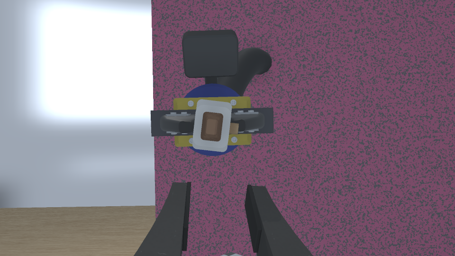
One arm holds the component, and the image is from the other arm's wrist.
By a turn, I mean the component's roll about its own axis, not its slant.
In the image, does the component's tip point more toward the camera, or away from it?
toward
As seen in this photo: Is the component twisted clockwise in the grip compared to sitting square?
yes
